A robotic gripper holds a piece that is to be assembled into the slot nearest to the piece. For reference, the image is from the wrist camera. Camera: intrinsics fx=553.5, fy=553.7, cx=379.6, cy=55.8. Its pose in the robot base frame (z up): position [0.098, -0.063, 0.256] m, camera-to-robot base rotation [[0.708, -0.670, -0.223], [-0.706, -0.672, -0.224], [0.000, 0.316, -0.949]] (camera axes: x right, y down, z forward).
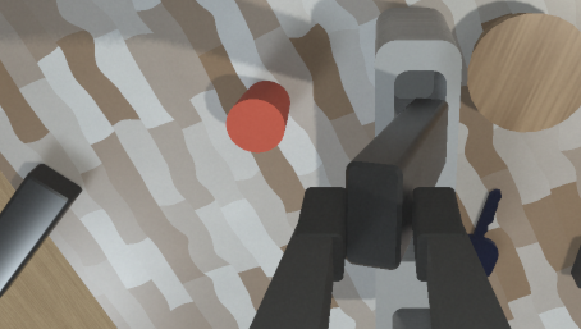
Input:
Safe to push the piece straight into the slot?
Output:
Not yet. Swing the piece's tail end 12° right and 14° to the far side, pivoting on its leading end. Move the piece 2.9 mm to the near side. Then slide it straight in.
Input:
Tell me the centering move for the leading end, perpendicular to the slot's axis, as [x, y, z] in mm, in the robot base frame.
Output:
[-0.1, 3.5, 0.0]
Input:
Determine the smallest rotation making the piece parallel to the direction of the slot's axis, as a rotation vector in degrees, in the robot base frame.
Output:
[18, 2, 0]
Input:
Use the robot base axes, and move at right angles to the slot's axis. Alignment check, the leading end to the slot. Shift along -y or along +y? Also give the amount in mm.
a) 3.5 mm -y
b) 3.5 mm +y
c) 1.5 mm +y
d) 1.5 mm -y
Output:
b
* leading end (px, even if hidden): [429, 131]
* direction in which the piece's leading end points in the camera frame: [0.25, -0.11, 0.96]
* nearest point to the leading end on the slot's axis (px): [422, 125]
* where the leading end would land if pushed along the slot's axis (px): [426, 114]
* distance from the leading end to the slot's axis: 3.5 mm
